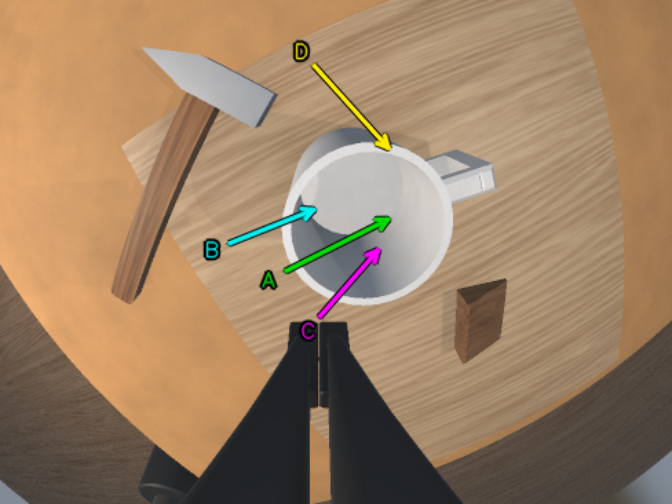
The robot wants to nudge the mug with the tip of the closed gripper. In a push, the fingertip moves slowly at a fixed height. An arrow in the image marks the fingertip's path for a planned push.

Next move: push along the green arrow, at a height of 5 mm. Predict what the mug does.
It slides, and turns counterclockwise by about 45° (seen from above).
